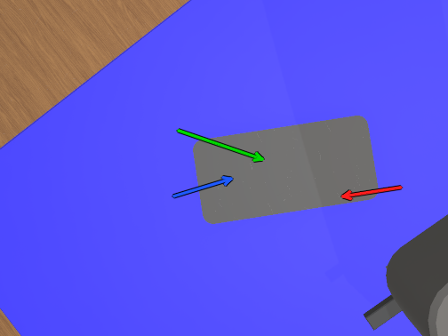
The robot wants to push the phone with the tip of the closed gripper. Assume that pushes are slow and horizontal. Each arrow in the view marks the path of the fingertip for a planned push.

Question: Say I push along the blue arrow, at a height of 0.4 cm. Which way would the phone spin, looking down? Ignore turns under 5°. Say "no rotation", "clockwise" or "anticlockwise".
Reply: no rotation
